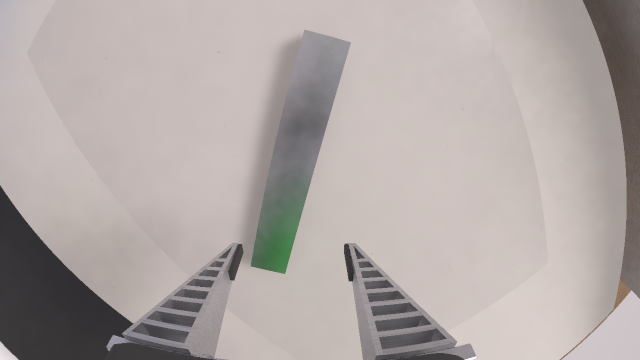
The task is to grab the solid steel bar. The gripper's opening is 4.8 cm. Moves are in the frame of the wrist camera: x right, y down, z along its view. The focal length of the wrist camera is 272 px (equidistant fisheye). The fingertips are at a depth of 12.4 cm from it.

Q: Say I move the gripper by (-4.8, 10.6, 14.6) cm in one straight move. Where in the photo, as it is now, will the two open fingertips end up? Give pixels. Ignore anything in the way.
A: (243, 305) and (286, 307)

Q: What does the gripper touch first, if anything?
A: Nothing

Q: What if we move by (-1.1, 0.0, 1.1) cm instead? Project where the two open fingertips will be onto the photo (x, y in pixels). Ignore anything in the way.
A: (227, 241) and (319, 242)

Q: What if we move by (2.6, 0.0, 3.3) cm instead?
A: (301, 235) and (382, 233)

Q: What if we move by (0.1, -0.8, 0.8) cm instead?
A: (249, 229) and (345, 228)

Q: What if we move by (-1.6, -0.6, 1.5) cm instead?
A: (222, 229) and (311, 230)
